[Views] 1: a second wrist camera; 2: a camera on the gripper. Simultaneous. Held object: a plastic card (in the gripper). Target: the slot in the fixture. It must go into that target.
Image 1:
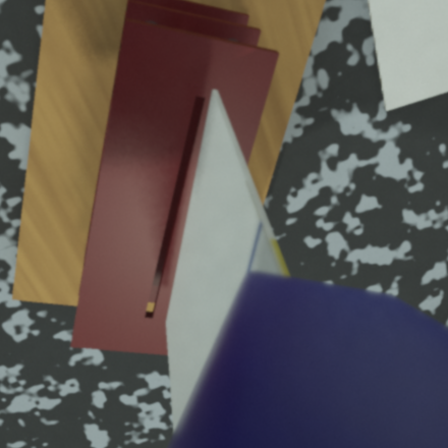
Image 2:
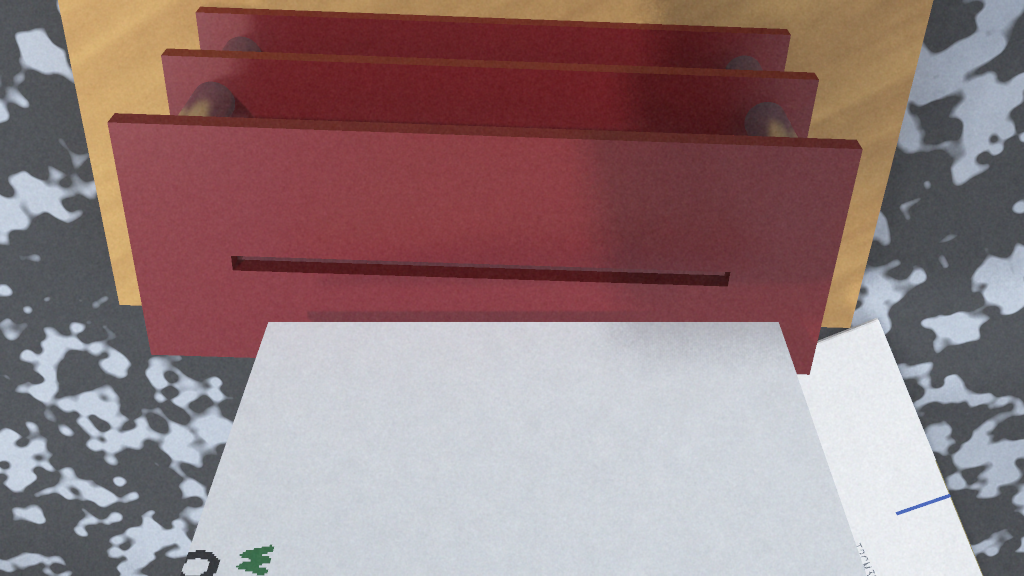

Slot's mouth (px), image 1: (172, 217)
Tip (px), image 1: (189, 216)
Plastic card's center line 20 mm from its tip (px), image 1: (199, 278)
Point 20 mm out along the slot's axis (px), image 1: (177, 274)
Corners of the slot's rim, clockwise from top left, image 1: (195, 98), (204, 100), (153, 316), (145, 315)
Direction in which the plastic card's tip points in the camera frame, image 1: [-0.15, -0.44, 0.89]
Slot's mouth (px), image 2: (481, 271)
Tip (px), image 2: (523, 324)
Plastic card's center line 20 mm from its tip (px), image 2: (523, 452)
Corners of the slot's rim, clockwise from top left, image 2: (235, 255), (726, 272), (723, 286), (237, 270)
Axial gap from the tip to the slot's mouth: 0.7 cm
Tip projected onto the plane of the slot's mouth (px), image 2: (523, 288)
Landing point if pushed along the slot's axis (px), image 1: (186, 199)

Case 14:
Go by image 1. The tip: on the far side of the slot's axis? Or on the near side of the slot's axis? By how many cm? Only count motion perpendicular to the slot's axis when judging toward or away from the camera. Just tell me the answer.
0.4 cm to the near side

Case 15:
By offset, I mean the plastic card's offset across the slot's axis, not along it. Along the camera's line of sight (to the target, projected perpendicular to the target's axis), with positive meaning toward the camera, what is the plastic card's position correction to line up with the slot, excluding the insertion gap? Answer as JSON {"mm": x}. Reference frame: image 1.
{"mm": -4}

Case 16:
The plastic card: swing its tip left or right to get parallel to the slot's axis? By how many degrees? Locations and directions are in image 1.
1° right

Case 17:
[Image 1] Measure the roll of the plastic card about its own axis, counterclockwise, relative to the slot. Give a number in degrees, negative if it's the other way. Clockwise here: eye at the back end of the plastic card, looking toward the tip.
2

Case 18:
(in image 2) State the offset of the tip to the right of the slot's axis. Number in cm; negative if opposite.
0.5

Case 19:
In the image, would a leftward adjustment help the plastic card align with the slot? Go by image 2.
Yes

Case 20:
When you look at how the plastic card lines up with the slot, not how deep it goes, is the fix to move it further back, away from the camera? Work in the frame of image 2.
No

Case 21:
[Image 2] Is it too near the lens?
No
